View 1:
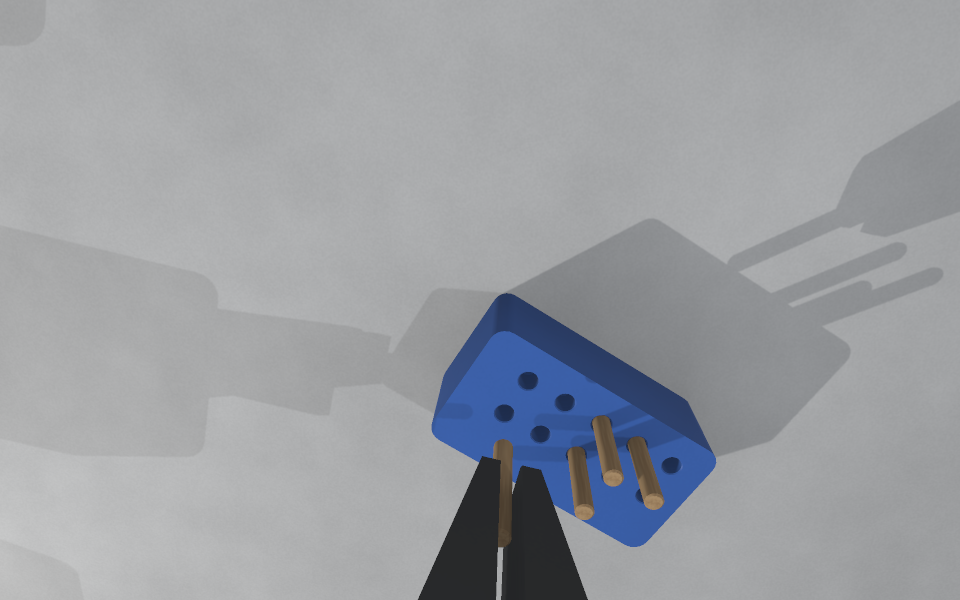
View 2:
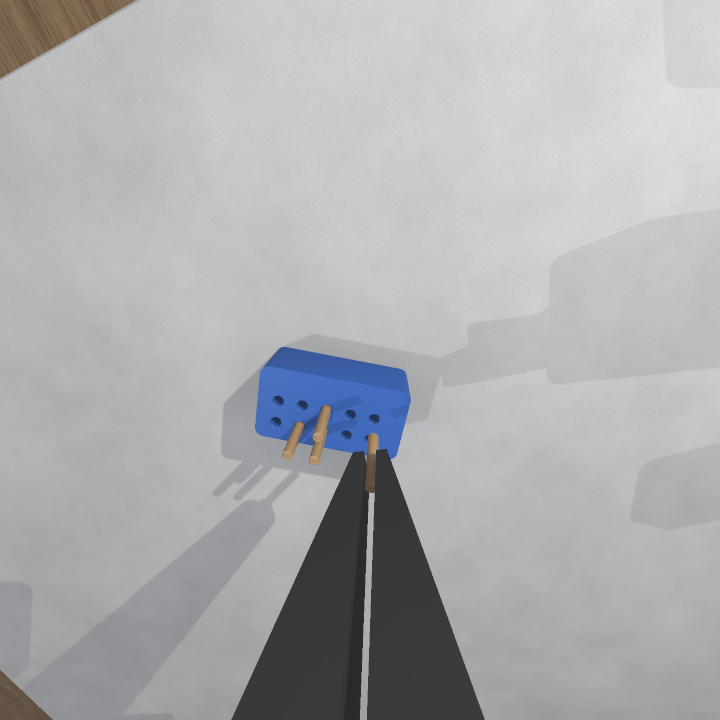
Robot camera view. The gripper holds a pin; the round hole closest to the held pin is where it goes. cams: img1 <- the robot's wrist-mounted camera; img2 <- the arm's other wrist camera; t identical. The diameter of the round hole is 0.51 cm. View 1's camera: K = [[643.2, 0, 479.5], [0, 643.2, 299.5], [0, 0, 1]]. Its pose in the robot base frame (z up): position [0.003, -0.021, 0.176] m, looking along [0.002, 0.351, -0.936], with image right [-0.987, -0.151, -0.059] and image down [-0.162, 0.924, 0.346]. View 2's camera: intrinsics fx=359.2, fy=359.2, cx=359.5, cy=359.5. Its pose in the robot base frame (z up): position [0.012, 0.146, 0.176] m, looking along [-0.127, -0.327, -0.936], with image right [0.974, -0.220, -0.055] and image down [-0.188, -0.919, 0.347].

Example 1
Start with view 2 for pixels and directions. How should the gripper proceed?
It's lined up and straight, so slide it straight in.
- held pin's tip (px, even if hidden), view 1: [503, 446]
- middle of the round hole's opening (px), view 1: [504, 413]
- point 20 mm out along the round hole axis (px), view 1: [502, 457]
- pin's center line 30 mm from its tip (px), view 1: [499, 532]
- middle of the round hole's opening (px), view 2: [374, 419]
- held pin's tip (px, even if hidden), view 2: [373, 437]
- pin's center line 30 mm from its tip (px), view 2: [371, 484]
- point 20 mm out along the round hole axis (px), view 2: [373, 443]
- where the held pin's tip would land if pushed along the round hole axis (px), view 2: [374, 419]
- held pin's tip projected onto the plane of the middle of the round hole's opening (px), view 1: [504, 413]
